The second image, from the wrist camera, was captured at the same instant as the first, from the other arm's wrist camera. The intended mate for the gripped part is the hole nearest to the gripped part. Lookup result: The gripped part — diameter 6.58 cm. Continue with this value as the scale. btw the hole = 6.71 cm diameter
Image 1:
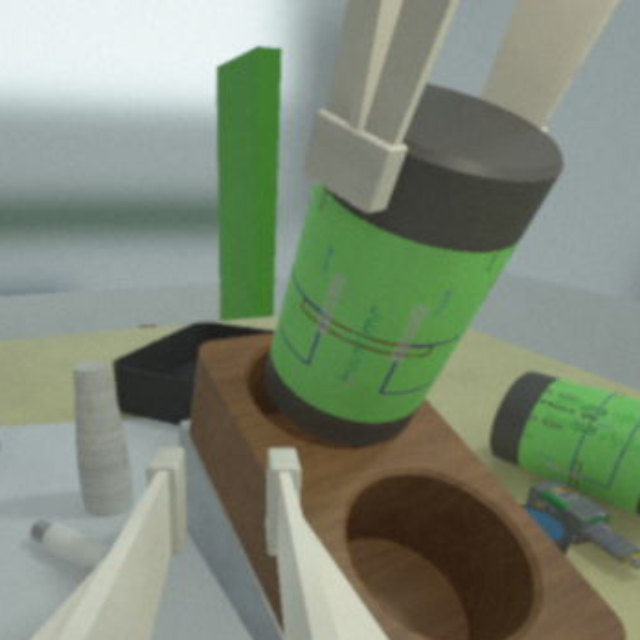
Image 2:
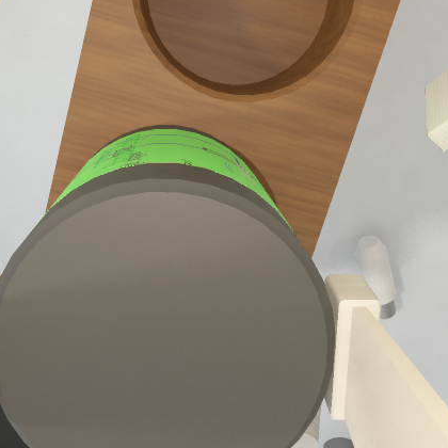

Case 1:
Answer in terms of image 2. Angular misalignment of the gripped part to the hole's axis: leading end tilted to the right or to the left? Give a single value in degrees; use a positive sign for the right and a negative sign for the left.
-1
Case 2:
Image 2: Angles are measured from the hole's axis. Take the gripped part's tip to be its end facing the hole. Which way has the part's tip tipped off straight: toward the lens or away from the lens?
Away from the lens, by 2°.
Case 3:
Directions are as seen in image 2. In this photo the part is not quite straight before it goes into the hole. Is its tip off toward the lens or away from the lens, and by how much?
Away from the lens, 2°
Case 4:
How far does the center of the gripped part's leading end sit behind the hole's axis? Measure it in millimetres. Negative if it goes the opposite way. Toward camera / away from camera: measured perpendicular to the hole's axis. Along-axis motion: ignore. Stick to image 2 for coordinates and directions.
-4.5
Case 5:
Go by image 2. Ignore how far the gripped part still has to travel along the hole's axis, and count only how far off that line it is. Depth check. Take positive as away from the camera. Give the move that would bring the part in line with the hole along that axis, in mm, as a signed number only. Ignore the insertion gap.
+4.5
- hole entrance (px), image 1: [325, 388]
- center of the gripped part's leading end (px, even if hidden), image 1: [338, 389]
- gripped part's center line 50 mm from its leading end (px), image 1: [379, 292]
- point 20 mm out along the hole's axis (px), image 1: [338, 351]
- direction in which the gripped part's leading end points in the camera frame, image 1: [-0.18, 0.64, 0.75]
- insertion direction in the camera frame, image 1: [-0.18, 0.67, 0.72]
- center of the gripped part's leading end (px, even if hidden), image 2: [167, 224]
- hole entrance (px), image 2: [176, 237]
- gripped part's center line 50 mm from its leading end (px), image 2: [165, 267]
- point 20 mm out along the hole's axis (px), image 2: [174, 255]
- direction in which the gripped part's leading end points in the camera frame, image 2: [-0.04, -0.27, 0.96]
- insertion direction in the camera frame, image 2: [-0.01, -0.30, 0.95]
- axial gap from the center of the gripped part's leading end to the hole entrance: 1.5 mm
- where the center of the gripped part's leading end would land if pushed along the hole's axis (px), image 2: [167, 223]
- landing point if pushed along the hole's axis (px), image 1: [337, 392]
